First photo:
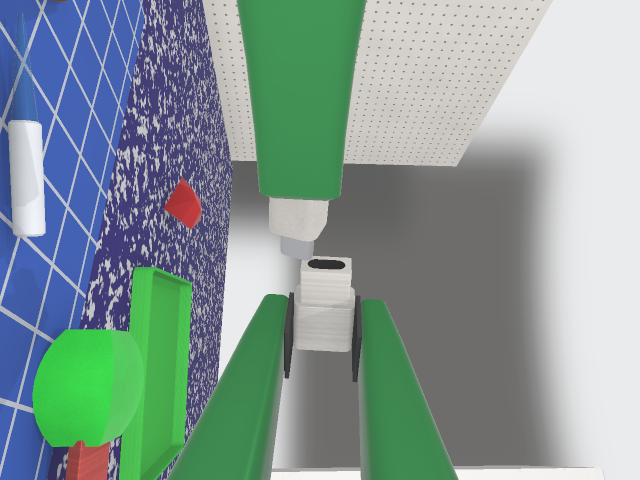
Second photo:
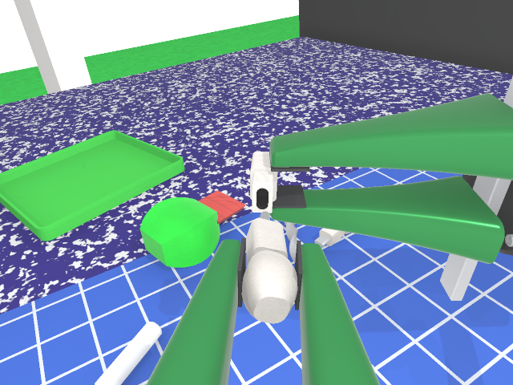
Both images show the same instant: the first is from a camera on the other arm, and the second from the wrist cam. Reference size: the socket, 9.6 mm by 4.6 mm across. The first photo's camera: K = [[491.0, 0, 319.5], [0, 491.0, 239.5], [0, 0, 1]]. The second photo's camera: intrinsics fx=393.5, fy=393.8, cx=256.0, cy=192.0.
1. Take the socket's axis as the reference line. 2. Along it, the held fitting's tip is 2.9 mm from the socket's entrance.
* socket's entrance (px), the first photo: (326, 264)
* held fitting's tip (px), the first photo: (296, 254)
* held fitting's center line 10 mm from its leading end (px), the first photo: (298, 220)
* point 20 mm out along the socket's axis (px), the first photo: (330, 191)
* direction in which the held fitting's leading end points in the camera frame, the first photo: [-0.07, 0.82, 0.57]
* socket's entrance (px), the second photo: (262, 199)
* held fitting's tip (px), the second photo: (263, 219)
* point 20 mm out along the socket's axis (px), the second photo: (259, 232)
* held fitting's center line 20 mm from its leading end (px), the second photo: (266, 253)
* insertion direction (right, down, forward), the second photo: [0.06, -0.54, 0.84]
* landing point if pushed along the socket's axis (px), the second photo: (263, 215)
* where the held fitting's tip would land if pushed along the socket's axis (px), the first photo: (296, 263)
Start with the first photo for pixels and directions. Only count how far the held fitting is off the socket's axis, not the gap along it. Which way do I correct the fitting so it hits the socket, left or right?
right
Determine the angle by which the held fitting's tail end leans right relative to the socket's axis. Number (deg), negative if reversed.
2
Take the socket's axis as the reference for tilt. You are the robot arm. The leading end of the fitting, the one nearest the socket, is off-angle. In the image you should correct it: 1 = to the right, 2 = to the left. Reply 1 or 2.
1
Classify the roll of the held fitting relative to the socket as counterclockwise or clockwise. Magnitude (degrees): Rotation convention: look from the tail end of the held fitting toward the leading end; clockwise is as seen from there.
16° clockwise
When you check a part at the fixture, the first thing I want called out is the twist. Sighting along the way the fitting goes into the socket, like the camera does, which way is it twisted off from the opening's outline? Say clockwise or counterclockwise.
clockwise
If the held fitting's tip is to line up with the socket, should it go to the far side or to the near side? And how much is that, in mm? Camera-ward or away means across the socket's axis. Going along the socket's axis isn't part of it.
0.2 mm to the far side
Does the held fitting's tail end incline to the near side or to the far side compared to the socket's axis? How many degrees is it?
6° to the near side
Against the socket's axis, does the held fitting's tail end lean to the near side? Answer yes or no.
yes
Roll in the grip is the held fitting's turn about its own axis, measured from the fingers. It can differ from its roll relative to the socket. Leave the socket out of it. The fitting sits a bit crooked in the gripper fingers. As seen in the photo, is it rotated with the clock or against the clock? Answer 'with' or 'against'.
with
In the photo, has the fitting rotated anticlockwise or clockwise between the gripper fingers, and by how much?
It has rotated 16° clockwise between the fingers.
